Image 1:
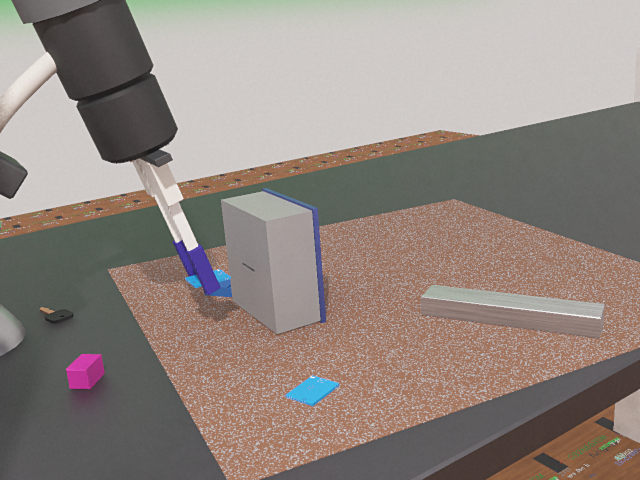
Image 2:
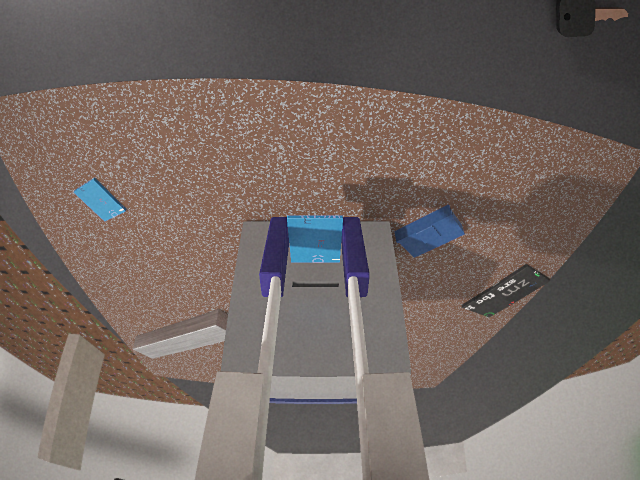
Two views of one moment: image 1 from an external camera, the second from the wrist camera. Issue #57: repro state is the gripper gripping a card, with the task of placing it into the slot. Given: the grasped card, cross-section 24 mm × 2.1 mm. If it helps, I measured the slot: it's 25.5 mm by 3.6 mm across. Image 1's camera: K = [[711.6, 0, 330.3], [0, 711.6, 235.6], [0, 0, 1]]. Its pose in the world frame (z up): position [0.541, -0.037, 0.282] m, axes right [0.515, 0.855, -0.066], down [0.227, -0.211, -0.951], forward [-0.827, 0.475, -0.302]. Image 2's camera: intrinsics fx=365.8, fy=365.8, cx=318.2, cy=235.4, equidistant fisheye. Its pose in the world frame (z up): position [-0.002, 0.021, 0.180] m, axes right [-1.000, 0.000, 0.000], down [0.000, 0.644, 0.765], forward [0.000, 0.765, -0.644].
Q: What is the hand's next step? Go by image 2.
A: It's lined up and straight, so push it straight in.
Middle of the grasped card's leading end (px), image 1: (225, 273)
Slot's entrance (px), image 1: (248, 267)
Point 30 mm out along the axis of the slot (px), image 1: (216, 275)
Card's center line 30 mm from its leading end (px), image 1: (192, 282)
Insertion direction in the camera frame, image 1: [0.85, -0.21, 0.47]
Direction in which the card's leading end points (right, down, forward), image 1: [0.85, -0.21, 0.47]
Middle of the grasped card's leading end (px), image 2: (315, 260)
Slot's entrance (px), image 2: (315, 284)
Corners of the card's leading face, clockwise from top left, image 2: (291, 259), (339, 259), (339, 262), (291, 262)
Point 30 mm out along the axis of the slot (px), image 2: (315, 250)
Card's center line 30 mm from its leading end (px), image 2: (315, 219)
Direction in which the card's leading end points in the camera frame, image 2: [0.00, 0.64, 0.76]
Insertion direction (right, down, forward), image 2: [0.00, 0.64, 0.76]
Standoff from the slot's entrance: 21 mm
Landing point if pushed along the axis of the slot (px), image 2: (315, 283)
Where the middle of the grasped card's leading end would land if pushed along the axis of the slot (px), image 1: (248, 268)
